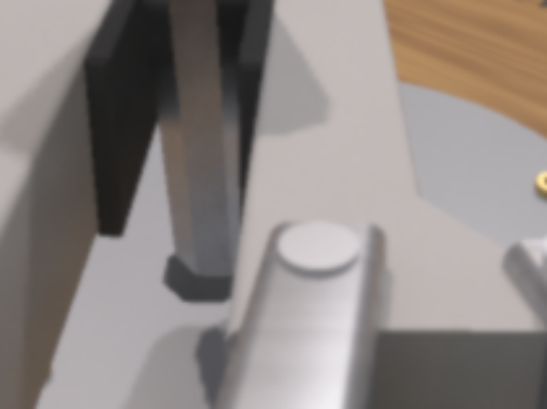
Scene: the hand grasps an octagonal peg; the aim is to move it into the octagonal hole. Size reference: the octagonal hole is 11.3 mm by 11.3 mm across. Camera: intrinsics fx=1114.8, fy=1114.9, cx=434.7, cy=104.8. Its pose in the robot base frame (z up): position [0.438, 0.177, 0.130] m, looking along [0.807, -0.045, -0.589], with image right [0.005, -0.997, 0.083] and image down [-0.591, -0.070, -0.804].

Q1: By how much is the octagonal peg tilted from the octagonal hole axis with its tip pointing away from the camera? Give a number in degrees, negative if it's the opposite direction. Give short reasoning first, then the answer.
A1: If it were straight, the octagonal peg would be seen about 47° from end-on
It's seen about 36° from end-on
Its top leans 47 - 36 = 11° towards the camera, so its tip points away from the camera
Answer: 11

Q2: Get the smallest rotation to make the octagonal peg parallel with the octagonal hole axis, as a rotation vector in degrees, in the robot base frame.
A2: [-1, 11, 0]

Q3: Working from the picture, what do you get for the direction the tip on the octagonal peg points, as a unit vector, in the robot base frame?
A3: [0.19, 0.02, -0.98]

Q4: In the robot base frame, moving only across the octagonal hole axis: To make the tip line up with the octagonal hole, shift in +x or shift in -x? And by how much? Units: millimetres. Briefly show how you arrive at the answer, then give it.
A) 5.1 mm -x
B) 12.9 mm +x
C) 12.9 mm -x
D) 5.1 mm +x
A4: Move right ≈ -1.3 mm, along [0.19, -0.98, 0.00]
Move away from the camera ≈ 5.5 mm, along [0.98, 0.19, 0.00]
x: -1.3 × 0.19 + 5.5 × 0.98 = 5.1 mm
Answer: D

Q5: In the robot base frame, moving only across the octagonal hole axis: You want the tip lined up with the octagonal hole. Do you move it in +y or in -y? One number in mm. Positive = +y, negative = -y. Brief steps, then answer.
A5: Move right ≈ -1.3 mm, along [0.19, -0.98, 0.00]
Move away from the camera ≈ 5.5 mm, along [0.98, 0.19, 0.00]
y: -1.3 × -0.98 + 5.5 × 0.19 = 2.3 mm
Answer: 2.3

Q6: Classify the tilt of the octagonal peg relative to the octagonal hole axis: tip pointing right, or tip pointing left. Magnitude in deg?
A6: Right, 1 deg

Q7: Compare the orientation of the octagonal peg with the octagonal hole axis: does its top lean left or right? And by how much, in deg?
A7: Left, 1 deg

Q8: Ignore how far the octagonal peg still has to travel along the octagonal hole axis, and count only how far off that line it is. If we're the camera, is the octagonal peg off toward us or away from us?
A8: toward us

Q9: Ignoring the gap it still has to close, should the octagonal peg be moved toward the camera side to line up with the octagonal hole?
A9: No

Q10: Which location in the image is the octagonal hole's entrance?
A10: (209, 271)

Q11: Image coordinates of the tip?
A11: (218, 241)

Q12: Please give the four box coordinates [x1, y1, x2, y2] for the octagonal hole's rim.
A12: [162, 240, 254, 303]

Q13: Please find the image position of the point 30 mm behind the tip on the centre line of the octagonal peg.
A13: (205, 66)

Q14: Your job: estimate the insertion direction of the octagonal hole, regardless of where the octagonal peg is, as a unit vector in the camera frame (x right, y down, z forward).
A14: [-0.08, 0.80, 0.59]

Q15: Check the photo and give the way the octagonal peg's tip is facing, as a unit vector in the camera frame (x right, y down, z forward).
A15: [-0.10, 0.67, 0.73]

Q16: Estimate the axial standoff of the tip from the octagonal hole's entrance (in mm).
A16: 10.4 mm

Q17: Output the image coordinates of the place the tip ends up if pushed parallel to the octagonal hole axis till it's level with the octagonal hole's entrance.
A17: (221, 301)
